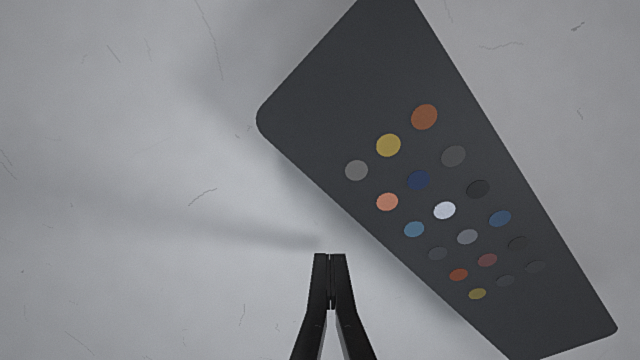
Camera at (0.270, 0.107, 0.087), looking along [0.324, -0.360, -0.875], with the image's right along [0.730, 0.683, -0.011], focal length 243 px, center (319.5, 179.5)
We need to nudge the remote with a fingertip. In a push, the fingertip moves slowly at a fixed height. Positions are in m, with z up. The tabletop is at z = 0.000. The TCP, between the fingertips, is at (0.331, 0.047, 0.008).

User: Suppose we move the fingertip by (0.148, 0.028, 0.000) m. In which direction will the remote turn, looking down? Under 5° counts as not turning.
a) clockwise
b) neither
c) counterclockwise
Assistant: b

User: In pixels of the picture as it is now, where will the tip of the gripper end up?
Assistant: (533, 356)

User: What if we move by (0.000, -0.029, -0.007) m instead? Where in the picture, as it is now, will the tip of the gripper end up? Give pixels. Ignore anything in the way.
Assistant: (290, 278)
